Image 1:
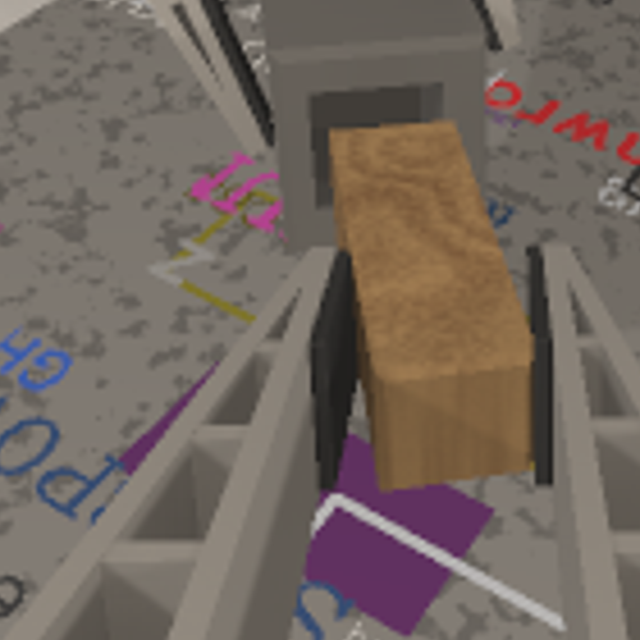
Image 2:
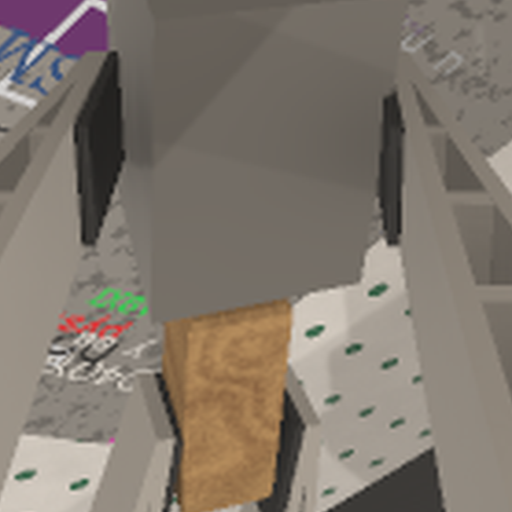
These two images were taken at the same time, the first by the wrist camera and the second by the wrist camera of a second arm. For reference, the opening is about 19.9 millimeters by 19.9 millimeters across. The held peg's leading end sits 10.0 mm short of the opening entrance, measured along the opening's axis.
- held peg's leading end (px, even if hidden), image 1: [392, 175]
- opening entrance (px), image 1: [378, 147]
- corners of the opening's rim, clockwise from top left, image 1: [307, 93], [443, 82], [445, 196], [316, 209]
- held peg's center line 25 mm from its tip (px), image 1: [418, 275]
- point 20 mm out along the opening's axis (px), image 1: [396, 218]
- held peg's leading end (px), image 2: [227, 277]
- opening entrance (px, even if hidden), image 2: [224, 231]
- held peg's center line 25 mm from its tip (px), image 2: [221, 373]
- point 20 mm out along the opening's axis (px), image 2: [219, 314]
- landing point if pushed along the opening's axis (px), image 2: [230, 234]
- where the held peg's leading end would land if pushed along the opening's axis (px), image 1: [384, 142]
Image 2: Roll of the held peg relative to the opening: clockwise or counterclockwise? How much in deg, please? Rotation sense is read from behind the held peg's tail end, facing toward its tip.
0 deg
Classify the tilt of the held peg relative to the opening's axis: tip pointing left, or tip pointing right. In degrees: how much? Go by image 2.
0 deg
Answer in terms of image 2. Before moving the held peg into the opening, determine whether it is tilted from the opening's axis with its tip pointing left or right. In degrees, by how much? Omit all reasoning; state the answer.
0 deg
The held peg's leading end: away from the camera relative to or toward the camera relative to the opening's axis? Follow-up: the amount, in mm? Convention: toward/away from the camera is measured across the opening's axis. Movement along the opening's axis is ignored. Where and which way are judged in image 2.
0.5 mm toward
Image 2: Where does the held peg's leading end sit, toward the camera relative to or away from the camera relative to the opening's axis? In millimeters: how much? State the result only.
0.5 mm toward
